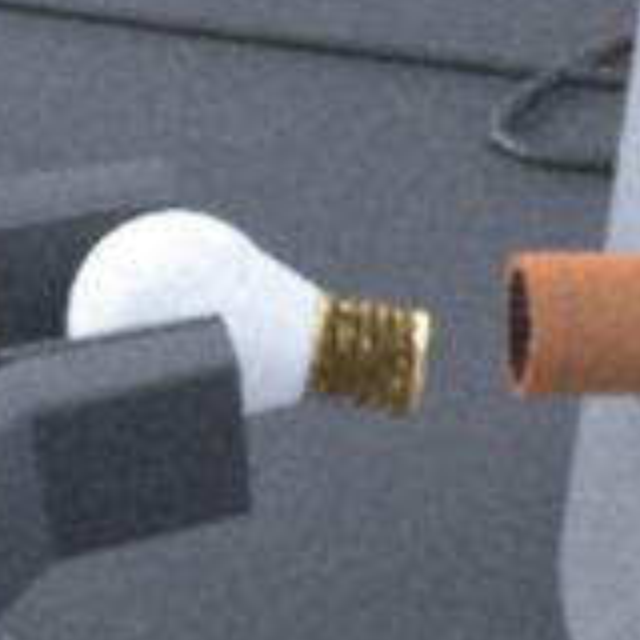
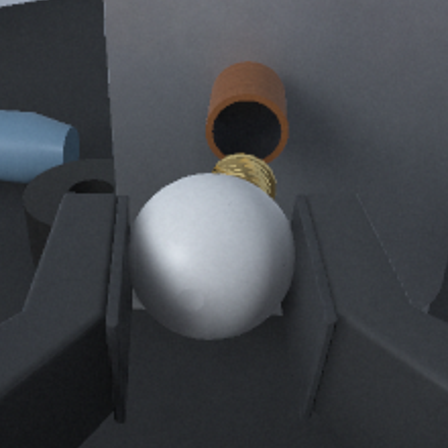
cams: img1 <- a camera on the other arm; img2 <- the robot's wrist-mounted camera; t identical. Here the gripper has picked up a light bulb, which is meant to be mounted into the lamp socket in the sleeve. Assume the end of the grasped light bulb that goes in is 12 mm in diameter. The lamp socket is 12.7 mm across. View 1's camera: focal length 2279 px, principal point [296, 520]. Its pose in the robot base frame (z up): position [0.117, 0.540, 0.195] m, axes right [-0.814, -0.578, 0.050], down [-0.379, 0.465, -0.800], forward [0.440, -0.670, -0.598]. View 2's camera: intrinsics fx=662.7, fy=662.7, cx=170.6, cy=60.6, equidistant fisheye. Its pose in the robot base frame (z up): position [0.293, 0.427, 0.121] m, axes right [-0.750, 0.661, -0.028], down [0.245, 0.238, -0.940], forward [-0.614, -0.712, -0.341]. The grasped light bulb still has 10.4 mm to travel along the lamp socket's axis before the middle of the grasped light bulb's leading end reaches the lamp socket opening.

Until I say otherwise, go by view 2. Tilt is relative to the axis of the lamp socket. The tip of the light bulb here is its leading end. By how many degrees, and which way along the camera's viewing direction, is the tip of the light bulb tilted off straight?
8° away from the camera
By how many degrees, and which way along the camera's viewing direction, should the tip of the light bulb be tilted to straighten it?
8° toward the camera
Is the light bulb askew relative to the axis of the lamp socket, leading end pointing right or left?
Right
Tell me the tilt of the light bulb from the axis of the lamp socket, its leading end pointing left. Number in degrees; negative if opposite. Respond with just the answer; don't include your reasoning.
-8
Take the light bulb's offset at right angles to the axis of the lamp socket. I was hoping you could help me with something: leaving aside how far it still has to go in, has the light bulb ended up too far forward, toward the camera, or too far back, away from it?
back
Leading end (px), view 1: [417, 365]
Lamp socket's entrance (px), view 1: [518, 326]
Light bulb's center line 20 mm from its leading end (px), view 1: [233, 332]
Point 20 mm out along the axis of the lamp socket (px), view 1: [331, 329]
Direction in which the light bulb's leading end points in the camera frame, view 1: [0.98, 0.17, 0.08]
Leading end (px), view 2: [243, 184]
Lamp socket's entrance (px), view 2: [246, 132]
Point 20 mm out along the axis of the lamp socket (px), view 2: [244, 188]
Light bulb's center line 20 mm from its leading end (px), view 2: [219, 237]
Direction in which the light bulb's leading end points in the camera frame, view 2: [0.27, -0.21, 0.94]
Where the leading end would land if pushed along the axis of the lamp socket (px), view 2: [244, 156]
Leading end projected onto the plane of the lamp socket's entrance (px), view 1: [512, 364]
